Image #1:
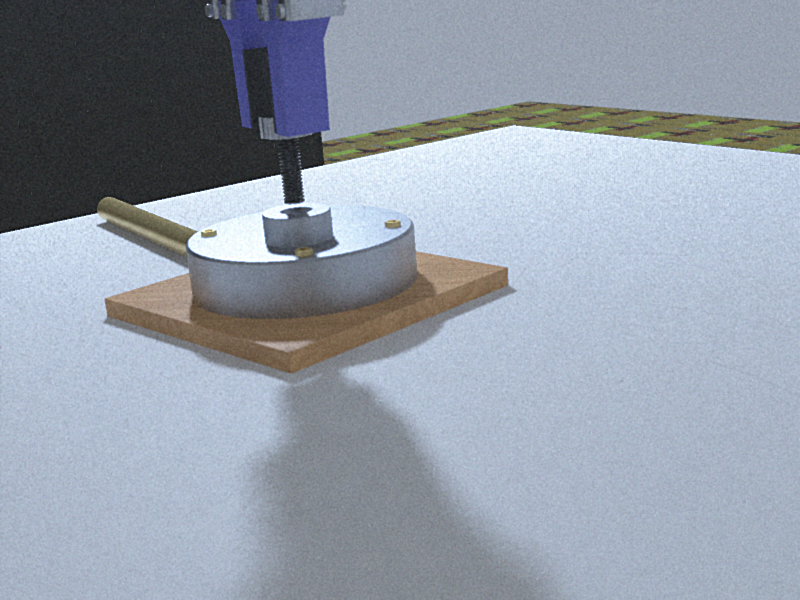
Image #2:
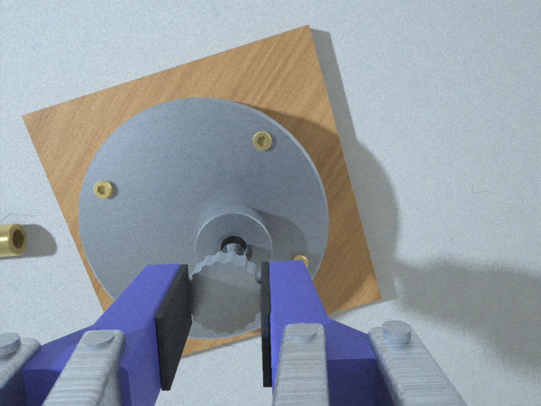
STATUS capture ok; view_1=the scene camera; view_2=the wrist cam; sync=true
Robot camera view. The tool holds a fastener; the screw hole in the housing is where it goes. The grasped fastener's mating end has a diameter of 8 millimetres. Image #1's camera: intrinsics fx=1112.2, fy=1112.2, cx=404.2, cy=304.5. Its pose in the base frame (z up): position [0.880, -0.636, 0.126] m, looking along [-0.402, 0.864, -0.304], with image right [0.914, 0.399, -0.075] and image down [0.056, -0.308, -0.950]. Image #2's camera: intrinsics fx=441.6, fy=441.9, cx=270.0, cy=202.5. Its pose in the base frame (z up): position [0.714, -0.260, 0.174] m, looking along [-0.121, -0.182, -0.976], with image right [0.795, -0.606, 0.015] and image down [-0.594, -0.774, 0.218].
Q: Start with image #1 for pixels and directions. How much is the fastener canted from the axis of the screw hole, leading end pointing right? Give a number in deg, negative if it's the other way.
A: 0
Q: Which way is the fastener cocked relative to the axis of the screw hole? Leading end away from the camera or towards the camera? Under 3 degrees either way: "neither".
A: neither
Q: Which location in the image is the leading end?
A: x=294, y=202
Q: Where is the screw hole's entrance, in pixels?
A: x=296, y=210
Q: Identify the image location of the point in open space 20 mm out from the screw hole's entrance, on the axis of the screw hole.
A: x=290, y=156
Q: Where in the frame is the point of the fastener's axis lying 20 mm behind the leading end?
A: x=288, y=147
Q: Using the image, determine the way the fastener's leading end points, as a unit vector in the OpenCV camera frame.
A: [0.07, 0.95, 0.30]
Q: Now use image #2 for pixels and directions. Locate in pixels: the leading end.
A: x=232, y=254
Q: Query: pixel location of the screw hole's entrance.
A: x=233, y=250
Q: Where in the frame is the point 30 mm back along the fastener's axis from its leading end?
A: x=224, y=294
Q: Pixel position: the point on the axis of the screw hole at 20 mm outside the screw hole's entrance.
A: x=228, y=273
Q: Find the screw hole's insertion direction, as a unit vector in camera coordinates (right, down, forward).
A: [-0.01, -0.22, 0.98]
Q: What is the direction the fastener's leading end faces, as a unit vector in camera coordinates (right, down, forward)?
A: [-0.01, -0.22, 0.98]
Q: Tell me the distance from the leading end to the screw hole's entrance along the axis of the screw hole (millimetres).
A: 3.1 mm
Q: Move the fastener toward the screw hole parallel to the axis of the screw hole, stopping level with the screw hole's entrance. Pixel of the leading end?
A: x=233, y=251
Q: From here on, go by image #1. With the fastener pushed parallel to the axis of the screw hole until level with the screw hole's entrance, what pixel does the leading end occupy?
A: x=295, y=210
